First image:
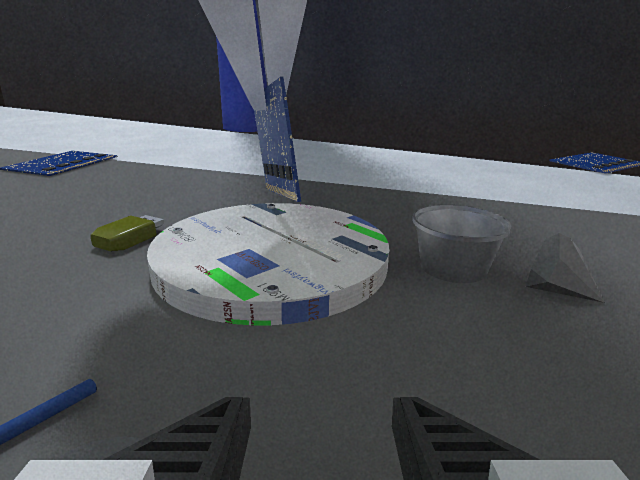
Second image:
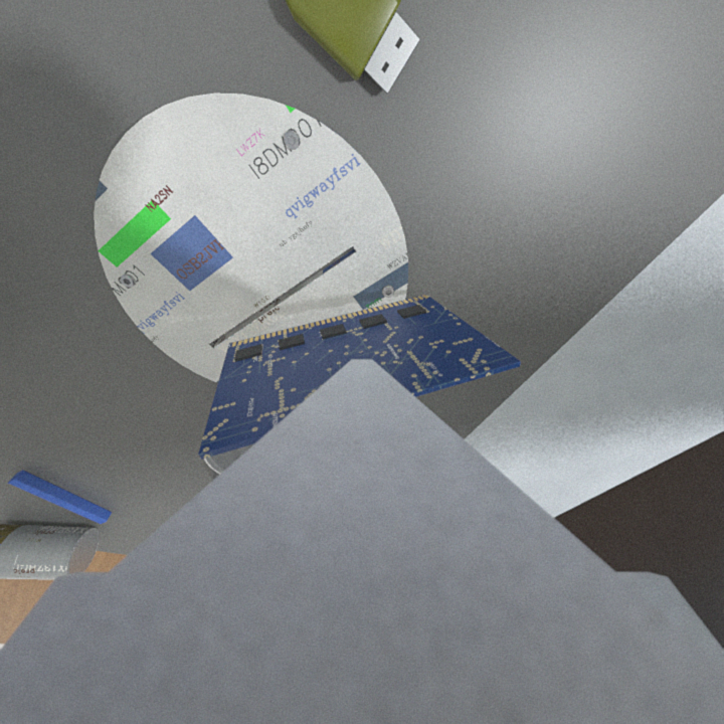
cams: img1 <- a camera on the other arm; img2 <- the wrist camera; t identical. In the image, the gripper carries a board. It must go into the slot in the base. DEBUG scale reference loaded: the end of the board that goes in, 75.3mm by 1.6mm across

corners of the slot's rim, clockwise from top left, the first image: [241, 217], [245, 216], [339, 260], [335, 261]
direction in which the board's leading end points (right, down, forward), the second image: [-0.24, -0.48, 0.84]
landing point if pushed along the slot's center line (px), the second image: [333, 302]
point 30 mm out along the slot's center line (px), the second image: [261, 342]
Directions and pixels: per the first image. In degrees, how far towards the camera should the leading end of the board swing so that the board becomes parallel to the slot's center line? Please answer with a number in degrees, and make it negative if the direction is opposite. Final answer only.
-10
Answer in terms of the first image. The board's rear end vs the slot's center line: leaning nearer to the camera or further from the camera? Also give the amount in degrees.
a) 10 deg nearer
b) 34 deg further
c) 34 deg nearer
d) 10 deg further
d
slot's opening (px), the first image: [285, 236]
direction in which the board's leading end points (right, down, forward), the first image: [0.13, 0.96, 0.23]
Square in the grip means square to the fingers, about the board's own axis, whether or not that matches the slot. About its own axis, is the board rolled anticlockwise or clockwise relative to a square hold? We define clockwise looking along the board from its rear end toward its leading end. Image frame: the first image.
anticlockwise
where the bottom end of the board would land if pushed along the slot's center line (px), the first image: [281, 220]
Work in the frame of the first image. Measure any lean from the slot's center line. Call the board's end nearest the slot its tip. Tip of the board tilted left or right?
Right
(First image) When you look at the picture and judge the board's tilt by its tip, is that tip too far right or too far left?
The tip is too far right.
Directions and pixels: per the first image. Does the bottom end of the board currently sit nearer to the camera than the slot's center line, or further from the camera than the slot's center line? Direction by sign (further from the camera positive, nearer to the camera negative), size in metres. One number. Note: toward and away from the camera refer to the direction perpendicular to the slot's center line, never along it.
0.0229
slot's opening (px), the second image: [276, 302]
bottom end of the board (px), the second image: [332, 319]
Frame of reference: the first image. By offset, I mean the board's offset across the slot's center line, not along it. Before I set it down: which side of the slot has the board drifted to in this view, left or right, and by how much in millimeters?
Left, 1.6 millimeters
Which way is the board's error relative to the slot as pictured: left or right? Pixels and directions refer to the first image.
Left
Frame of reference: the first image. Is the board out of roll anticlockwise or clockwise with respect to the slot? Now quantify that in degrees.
24 deg clockwise
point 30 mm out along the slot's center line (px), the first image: [284, 178]
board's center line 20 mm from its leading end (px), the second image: [342, 342]
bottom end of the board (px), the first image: [281, 194]
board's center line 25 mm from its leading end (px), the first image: [274, 147]
